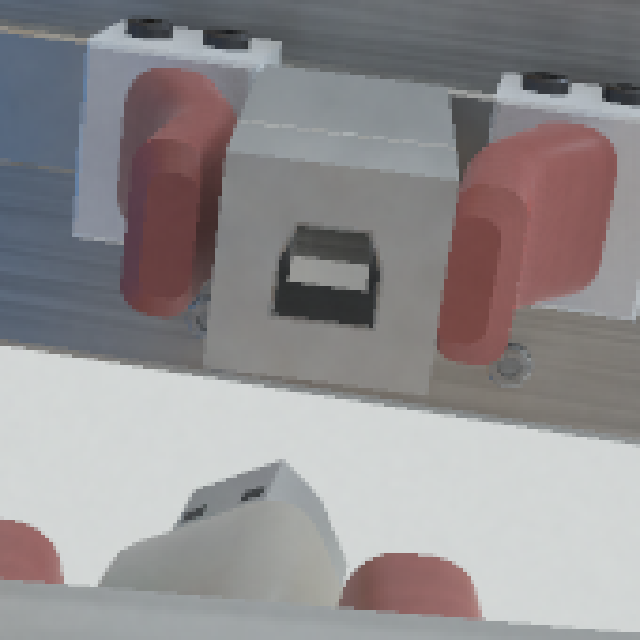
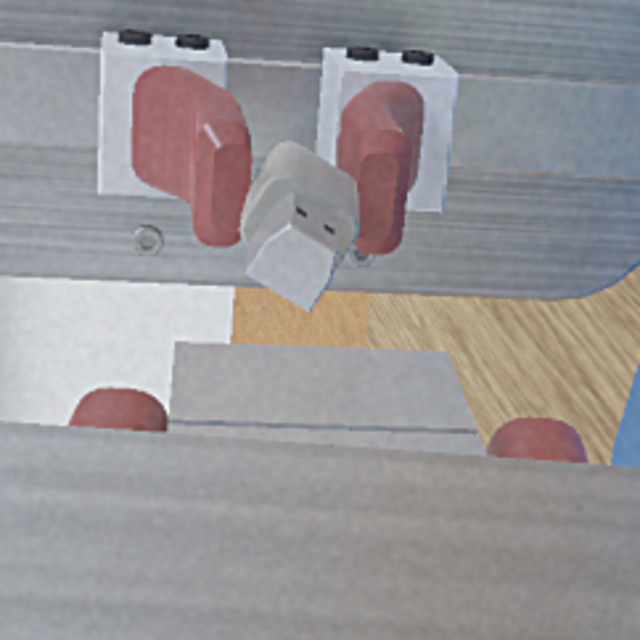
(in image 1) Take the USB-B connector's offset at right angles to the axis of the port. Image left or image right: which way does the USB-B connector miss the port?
Image left

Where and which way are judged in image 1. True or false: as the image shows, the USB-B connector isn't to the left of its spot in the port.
False

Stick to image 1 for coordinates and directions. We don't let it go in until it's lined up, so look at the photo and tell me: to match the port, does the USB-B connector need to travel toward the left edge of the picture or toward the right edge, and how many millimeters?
Toward the right edge, 2.2 mm

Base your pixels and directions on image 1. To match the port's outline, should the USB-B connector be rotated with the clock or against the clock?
with

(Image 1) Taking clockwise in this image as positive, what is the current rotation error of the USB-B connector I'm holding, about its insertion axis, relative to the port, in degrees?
-29°

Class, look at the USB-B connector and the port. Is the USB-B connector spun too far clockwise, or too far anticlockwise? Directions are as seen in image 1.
anticlockwise

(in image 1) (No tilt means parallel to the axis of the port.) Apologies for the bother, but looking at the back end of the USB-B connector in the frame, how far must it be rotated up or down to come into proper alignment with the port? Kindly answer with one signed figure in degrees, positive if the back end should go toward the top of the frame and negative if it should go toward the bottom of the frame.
-2°

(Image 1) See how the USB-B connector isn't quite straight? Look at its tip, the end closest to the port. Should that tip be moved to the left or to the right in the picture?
Left

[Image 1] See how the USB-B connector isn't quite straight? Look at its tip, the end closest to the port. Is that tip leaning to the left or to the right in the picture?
Right

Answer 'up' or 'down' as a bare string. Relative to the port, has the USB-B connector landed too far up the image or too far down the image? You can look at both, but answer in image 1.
down

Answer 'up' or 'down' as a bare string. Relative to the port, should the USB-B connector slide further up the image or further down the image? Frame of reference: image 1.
up
